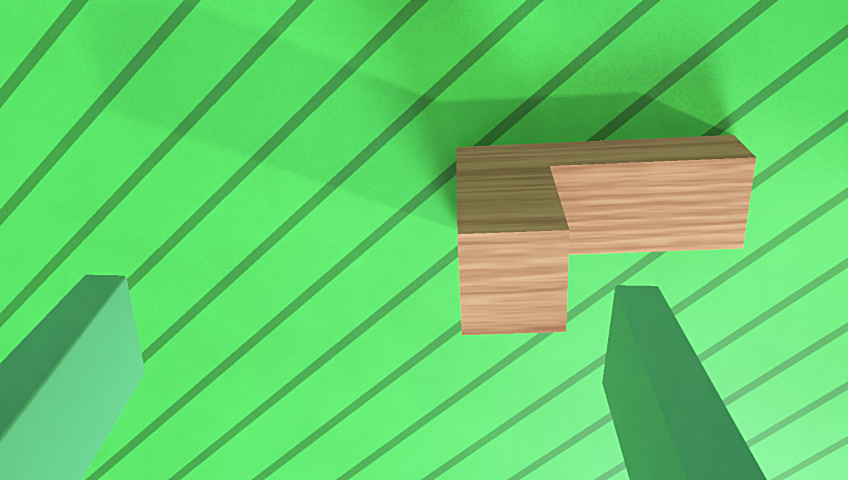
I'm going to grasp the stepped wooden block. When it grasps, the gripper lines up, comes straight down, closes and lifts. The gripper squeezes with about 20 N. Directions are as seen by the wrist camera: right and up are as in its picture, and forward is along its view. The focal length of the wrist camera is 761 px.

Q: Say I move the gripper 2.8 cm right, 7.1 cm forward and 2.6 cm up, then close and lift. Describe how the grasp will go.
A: It's held firmly, and lifts cleanly.
